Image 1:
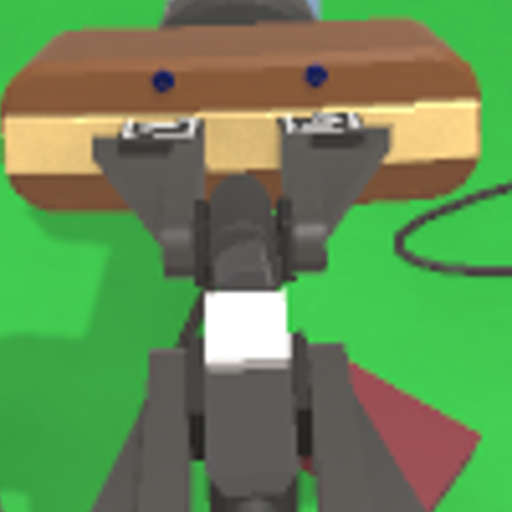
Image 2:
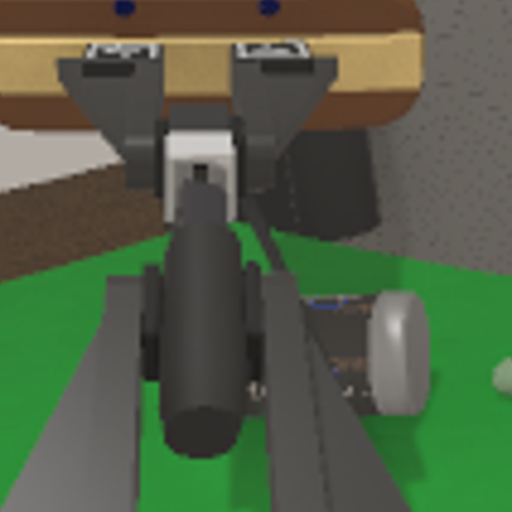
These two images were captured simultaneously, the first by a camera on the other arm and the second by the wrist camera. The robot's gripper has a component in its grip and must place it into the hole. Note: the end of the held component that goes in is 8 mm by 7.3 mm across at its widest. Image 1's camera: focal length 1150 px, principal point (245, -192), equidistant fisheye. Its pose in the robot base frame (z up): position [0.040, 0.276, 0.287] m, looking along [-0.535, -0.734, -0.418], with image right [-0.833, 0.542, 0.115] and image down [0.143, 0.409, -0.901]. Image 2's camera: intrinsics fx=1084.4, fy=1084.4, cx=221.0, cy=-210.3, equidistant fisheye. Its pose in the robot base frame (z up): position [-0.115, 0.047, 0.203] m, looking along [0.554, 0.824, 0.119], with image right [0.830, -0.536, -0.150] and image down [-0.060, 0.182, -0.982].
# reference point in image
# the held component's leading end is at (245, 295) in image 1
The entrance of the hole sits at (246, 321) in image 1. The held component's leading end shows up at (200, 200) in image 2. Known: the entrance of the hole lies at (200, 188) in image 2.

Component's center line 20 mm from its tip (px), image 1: (244, 249)

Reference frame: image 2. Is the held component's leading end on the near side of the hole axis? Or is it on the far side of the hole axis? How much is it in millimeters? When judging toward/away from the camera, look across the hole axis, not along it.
0.0 mm

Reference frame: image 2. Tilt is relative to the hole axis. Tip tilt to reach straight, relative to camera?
21° away from the camera.
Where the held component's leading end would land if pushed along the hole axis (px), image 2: (200, 188)

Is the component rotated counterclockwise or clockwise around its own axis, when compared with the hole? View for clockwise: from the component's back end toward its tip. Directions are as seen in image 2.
Clockwise
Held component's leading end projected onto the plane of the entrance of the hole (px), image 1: (246, 320)
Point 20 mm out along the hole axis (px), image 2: (201, 235)
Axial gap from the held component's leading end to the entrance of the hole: 5.3 mm
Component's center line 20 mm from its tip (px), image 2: (201, 292)
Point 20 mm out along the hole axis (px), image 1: (242, 231)

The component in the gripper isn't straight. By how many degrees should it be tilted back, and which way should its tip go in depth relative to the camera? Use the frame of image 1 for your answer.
21°, tip away from the camera

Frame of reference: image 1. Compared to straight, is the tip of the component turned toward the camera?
Yes
